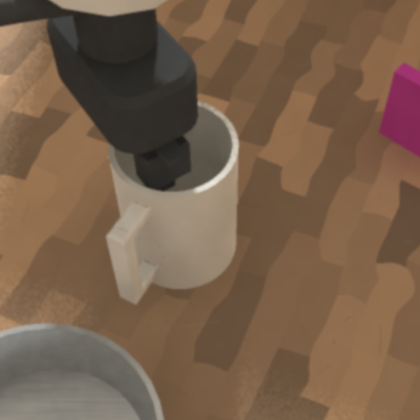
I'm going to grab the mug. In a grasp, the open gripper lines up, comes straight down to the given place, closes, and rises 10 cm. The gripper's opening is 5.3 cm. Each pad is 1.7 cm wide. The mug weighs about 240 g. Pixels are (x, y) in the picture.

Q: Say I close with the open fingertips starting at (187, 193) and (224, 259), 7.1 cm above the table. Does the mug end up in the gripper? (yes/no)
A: yes
